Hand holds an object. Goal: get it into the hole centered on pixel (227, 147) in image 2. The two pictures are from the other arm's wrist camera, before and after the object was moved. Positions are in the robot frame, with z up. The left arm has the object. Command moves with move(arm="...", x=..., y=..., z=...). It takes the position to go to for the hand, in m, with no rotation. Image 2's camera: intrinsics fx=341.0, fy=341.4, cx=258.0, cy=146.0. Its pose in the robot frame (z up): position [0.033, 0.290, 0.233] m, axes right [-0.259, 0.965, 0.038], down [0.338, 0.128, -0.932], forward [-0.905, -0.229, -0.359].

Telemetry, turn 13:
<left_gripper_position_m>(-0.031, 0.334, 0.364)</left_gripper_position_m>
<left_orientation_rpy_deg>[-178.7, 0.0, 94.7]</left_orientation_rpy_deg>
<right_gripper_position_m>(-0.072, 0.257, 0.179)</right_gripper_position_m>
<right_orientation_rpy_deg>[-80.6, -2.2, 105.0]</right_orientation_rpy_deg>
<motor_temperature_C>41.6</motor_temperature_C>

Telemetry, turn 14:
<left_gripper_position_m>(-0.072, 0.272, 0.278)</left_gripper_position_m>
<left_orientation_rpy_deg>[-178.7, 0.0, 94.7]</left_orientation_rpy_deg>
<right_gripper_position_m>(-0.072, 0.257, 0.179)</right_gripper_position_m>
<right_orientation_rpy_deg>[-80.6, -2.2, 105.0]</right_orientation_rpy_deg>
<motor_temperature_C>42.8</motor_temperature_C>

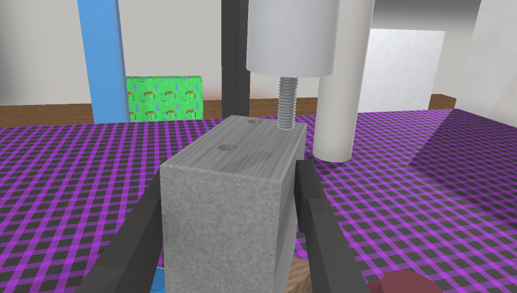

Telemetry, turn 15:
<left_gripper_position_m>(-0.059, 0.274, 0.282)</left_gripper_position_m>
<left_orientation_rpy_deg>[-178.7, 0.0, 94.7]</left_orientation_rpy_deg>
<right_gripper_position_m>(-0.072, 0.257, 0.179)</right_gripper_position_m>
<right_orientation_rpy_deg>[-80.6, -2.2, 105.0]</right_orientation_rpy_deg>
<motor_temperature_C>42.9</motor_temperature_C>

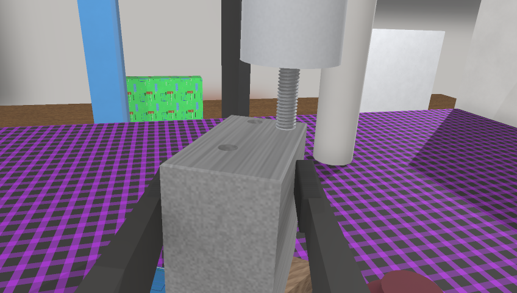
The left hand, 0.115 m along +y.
move(arm="left", x=-0.059, y=0.389, z=0.282)
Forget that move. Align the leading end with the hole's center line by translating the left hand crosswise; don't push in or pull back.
move(arm="left", x=-0.062, y=0.255, z=0.282)
